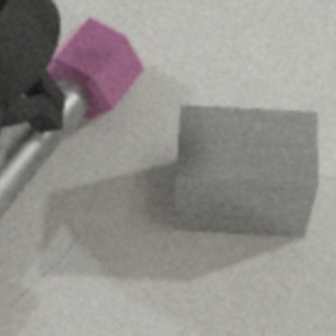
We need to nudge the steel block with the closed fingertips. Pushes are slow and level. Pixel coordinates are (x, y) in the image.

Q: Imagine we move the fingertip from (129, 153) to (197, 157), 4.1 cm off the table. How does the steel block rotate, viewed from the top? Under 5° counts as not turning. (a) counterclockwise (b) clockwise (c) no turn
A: c
